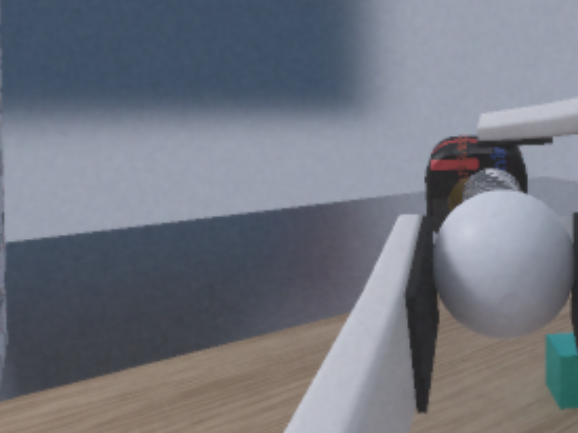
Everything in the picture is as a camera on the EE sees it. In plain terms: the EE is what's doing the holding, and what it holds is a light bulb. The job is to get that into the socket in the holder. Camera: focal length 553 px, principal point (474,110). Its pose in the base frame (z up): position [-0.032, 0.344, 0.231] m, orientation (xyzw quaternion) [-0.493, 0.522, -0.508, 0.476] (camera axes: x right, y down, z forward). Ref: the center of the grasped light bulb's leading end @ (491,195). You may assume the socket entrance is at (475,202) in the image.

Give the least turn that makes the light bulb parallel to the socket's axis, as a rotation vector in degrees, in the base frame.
[1, 5, -2]
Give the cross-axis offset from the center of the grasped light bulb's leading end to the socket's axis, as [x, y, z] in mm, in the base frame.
[1.8, 3.7, -11.5]
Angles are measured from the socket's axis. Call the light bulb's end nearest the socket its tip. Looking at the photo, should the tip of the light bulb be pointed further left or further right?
It should be pointed further right.
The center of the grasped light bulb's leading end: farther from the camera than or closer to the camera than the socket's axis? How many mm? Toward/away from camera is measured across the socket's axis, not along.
11.5 mm closer
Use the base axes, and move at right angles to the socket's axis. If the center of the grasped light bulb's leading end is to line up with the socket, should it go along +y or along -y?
+y
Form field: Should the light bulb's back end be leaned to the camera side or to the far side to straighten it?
The back end should be leaned 5° to the camera side.
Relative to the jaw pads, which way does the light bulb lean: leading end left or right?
left
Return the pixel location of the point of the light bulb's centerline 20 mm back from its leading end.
(498,236)
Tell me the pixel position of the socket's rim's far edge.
(476,227)
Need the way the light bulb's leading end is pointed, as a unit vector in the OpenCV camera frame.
[-0.04, -0.24, 0.97]
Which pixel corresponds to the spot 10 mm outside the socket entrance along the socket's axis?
(475,214)
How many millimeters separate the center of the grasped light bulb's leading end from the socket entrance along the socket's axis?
29.0 mm
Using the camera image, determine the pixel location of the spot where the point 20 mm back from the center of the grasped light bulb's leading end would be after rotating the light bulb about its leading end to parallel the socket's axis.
(494,228)
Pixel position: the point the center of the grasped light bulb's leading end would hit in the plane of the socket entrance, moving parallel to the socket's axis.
(489,162)
